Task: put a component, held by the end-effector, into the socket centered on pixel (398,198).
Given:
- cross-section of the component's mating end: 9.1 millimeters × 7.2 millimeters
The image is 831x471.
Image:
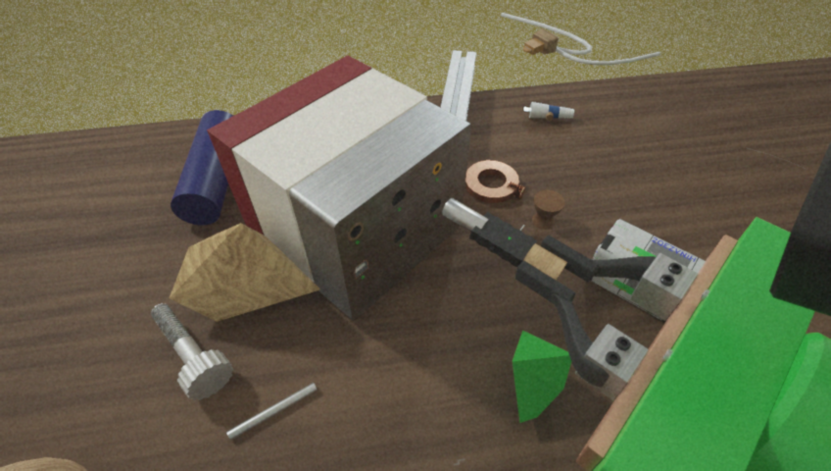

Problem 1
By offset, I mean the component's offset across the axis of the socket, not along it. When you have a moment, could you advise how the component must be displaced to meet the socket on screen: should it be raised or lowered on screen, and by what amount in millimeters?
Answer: Lowered, 9 mm

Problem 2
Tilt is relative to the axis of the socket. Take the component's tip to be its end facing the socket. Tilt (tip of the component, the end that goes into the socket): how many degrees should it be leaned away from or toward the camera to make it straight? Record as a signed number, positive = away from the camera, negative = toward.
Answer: 9°

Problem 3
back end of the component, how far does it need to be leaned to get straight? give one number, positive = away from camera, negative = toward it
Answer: -9°

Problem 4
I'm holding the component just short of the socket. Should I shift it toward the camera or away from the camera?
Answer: I should shift it toward the camera.

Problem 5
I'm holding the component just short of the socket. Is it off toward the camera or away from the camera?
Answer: It's off away from the camera.

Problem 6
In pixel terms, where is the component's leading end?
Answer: (447, 206)

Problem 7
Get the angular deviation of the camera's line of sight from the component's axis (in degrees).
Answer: 74 degrees

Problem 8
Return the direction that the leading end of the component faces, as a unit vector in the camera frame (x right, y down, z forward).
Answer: [-0.81, -0.51, 0.30]

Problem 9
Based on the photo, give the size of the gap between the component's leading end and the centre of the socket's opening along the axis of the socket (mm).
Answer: 22 mm

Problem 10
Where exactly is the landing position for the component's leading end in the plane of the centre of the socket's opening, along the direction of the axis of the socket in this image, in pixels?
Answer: (414, 185)

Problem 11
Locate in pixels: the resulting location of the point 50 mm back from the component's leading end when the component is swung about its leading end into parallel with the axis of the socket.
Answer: (535, 262)
